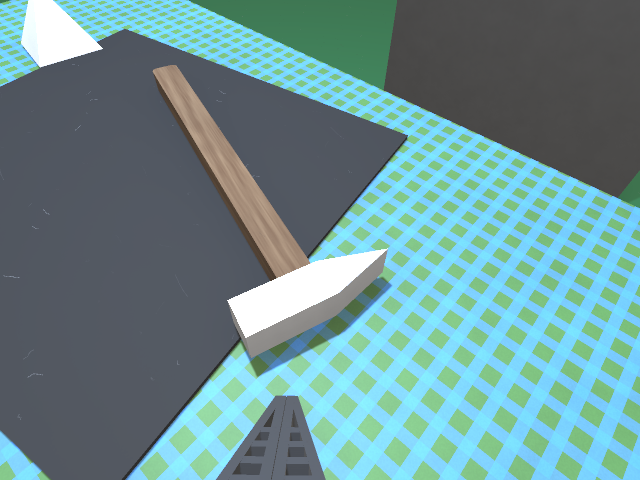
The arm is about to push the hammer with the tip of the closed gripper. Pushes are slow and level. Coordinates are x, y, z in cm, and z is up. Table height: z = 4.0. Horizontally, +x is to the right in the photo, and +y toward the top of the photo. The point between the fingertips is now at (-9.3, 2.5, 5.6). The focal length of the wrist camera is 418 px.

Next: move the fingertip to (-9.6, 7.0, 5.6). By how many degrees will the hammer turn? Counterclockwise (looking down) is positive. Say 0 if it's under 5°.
0
